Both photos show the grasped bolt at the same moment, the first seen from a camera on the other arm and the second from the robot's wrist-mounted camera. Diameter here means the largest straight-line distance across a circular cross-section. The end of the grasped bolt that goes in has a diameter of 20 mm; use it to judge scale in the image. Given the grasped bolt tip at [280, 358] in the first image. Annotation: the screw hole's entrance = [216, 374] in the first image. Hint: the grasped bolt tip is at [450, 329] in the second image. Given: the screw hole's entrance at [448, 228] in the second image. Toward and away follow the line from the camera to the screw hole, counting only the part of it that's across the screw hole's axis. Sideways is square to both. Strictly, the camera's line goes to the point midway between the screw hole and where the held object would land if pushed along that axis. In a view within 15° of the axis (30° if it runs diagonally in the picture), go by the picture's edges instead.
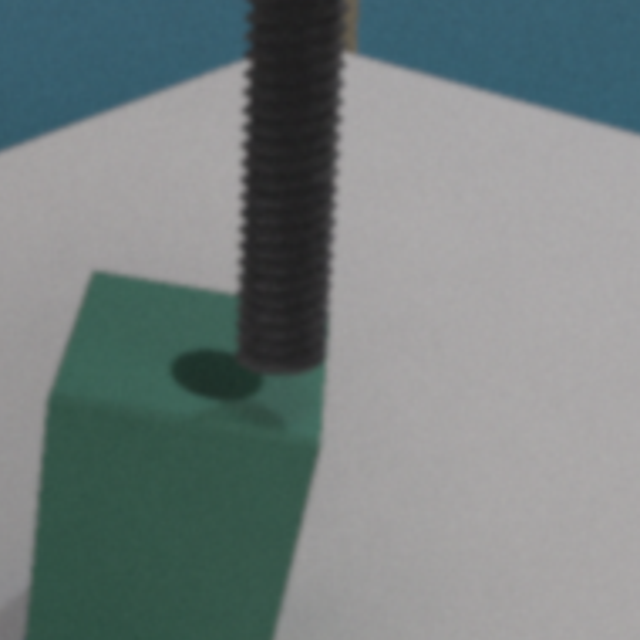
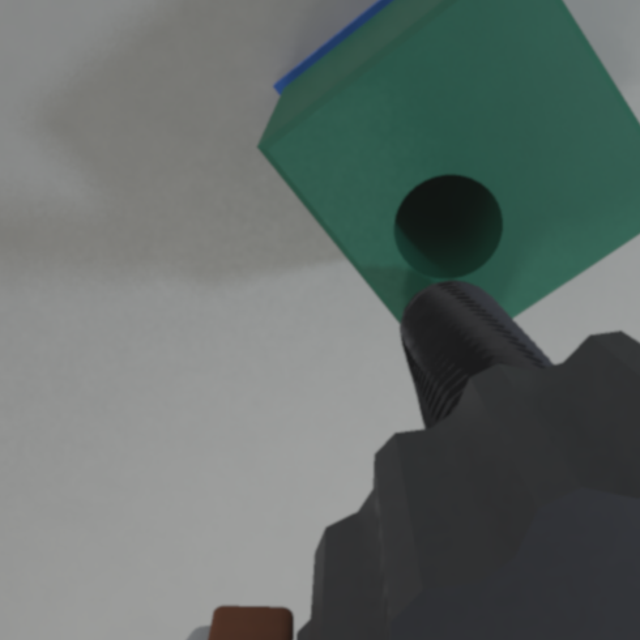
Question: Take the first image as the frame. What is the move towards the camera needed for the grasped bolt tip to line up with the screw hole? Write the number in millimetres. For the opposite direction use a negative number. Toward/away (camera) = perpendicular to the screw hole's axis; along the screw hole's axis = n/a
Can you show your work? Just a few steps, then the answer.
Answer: The first image: tip at [280, 358], screw hole at [216, 374]
The second image: tip at [450, 329], screw hole at [448, 228]
Let g be the gap along the axis, d the offset away from the first image's camera, and s the offset to the right in the first image
s ≈ 13.0 mm
In the first image it looks 5.5 mm out along the axis: 0.86 g + 0.51 d - 0.01 s = 5.5
In the second image it looks -6.8 mm across the axis (right is positive): 0.98 d + 0.22 s = -6.8
Solving: g = 12.4 mm, d = -9.9 mm
=> -9.9

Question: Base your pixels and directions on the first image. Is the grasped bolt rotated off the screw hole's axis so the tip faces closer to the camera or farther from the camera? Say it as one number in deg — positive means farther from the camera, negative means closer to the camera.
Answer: -6

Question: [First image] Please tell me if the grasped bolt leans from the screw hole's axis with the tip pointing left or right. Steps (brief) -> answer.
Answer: Tip at [280, 358]
50 mm back along its center line: [291, 116]
If it were straight, that would be at [329, 129]
The difference has a component of 39.0 px left
At about 5.25 px/mm, that's 39.0 / 5.25 = 7.4 mm
Its tail end leans asin(7.4 / 50) = 9° that way, so its tip points right
=> right

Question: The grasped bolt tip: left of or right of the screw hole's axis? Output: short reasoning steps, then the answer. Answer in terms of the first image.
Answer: Tip at [280, 358], screw hole at [216, 374]
Gap along the axis ≈ 12.4 mm
Pushed straight in, it lands at [270, 408]
Its miss has a component of 59.0 px right
Scale that way ≈ 4.54 px/mm
Offset = 59.0 / 4.54 = 13.0 mm
=> right
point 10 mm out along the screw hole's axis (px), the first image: [223, 335]
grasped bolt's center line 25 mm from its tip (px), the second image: [471, 365]
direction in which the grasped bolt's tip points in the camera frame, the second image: [0.00, -0.20, 0.98]
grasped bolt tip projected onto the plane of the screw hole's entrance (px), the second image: [443, 304]

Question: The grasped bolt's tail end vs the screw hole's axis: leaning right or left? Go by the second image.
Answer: right
